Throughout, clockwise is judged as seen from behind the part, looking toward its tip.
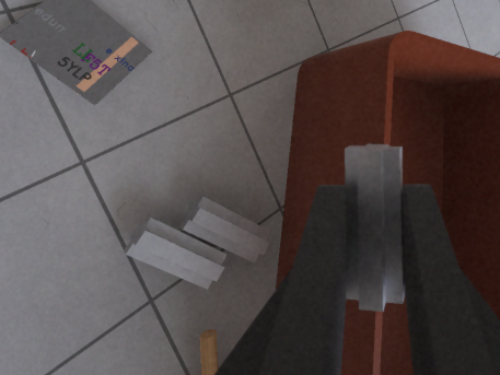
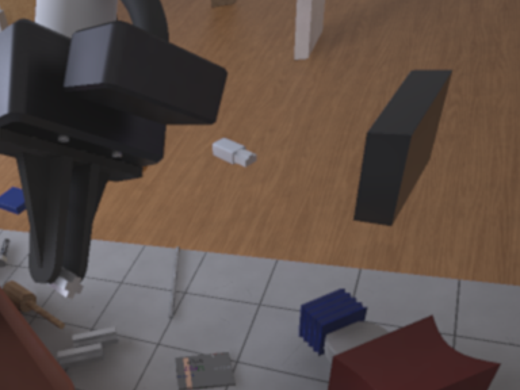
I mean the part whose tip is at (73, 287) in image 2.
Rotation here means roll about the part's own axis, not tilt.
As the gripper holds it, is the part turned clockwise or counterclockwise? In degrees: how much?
counterclockwise, 10 degrees
